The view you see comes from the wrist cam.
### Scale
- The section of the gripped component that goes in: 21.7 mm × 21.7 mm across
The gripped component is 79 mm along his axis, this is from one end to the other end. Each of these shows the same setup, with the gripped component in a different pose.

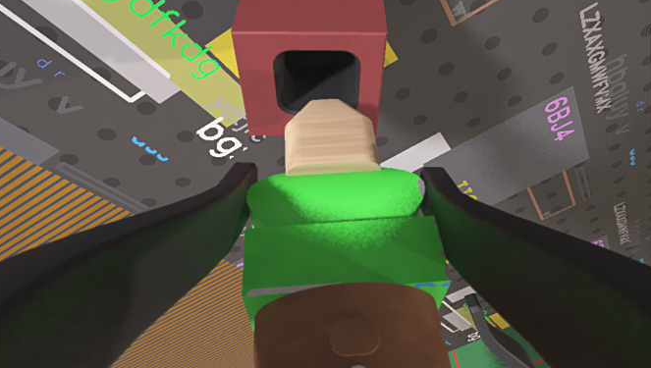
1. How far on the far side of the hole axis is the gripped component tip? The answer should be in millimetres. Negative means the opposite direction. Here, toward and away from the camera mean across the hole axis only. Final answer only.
+1.8

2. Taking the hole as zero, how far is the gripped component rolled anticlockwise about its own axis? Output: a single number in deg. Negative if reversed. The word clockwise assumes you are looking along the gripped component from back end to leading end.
0.0

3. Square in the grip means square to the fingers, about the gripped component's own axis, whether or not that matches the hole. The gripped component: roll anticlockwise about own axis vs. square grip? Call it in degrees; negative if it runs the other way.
-0.1

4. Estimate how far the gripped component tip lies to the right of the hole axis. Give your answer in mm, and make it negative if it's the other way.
+2.5

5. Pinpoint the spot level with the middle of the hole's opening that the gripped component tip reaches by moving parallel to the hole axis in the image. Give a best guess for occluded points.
(325, 89)

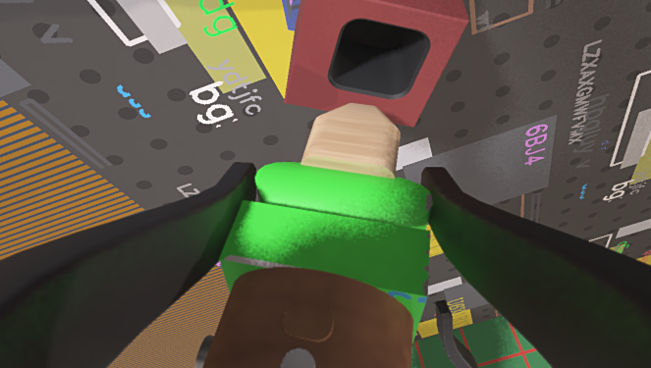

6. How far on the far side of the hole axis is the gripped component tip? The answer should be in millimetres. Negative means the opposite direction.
+12.4

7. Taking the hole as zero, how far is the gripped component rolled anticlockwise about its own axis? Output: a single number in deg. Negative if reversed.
+12.9

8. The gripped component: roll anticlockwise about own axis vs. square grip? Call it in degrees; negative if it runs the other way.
-0.2

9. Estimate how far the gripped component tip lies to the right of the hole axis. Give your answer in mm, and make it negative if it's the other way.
-4.8

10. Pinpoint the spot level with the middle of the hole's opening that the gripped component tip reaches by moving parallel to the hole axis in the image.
(361, 97)

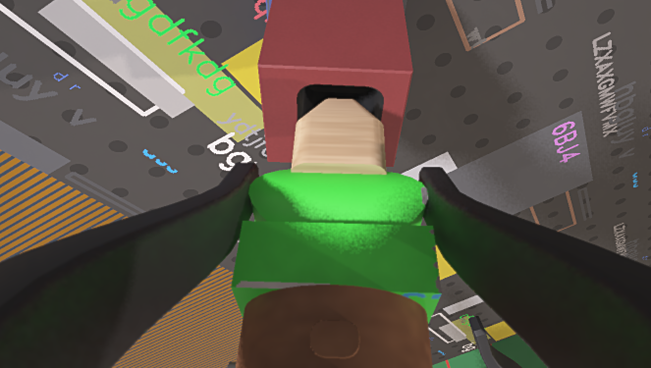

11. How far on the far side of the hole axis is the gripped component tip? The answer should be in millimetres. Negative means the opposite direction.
-5.4

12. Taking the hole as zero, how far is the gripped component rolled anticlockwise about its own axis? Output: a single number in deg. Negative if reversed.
+1.7

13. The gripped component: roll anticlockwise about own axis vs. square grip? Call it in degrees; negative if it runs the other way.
0.0

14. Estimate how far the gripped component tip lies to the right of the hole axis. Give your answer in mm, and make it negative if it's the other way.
+0.2

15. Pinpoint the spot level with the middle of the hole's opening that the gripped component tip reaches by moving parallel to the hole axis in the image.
(340, 103)

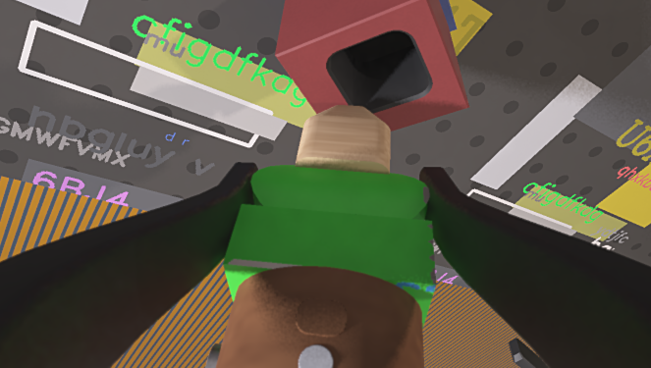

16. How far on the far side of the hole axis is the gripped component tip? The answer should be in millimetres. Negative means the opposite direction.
+11.3

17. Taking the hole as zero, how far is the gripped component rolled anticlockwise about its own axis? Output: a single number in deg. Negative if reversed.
-26.5

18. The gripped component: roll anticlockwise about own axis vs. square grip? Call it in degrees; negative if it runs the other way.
-0.1

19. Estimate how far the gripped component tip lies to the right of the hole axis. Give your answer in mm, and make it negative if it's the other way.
-8.6

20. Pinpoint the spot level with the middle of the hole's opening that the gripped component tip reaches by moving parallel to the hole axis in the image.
(349, 107)

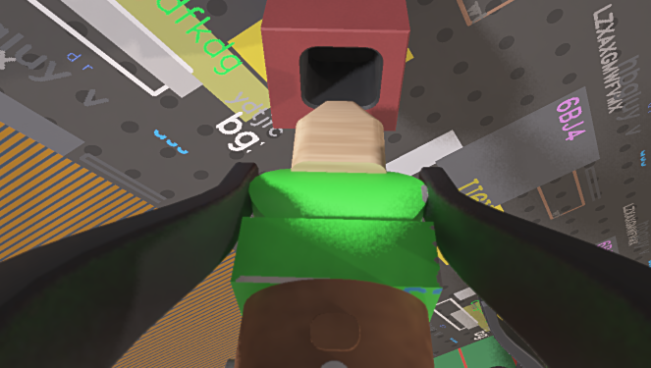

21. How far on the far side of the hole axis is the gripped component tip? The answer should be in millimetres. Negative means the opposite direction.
0.0

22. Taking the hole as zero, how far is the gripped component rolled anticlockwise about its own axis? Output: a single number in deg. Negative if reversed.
0.0

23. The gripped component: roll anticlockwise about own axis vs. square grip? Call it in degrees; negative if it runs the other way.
0.0

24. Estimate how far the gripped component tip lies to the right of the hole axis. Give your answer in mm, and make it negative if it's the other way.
0.0

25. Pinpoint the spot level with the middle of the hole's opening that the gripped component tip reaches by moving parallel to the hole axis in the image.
(340, 80)

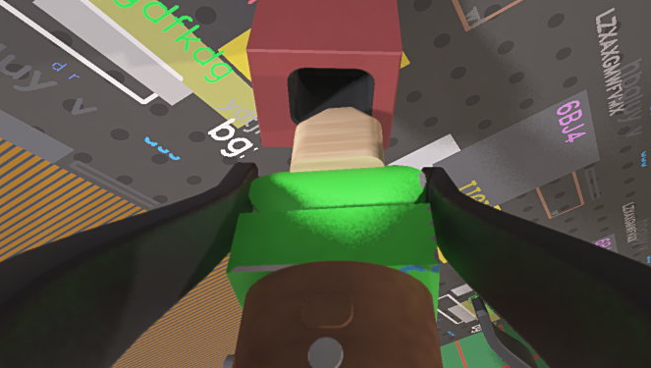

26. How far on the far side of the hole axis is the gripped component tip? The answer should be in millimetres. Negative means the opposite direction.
+1.6

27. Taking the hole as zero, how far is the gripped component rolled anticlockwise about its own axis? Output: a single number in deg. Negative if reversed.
+6.9

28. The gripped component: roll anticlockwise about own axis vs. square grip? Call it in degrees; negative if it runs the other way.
+6.9

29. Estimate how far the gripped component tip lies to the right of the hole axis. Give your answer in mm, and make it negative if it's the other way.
+3.2

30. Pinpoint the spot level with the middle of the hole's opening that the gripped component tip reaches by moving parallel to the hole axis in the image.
(341, 104)

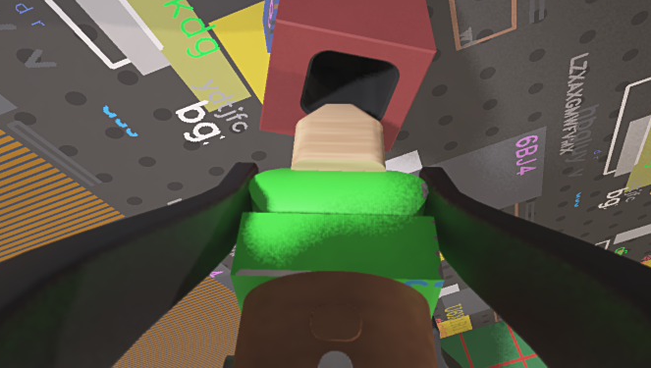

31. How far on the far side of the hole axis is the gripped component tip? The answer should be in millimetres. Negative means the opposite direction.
+7.0

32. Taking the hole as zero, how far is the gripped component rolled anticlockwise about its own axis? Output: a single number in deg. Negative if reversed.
+12.0

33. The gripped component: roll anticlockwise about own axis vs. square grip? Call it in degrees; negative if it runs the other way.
0.0

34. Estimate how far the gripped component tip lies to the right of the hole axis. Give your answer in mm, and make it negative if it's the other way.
-2.3

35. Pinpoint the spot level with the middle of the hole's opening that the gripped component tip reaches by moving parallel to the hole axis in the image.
(339, 109)

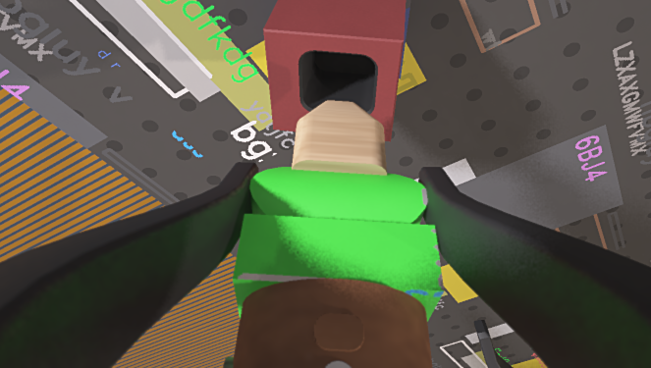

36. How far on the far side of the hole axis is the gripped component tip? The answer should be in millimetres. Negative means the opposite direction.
-4.0

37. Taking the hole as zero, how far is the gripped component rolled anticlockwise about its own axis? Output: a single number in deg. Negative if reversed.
-3.6

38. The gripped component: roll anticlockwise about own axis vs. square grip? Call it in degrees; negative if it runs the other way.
-3.6

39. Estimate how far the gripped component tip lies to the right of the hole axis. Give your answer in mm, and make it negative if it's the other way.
+2.2

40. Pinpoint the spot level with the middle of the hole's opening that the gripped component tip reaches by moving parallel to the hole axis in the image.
(346, 76)
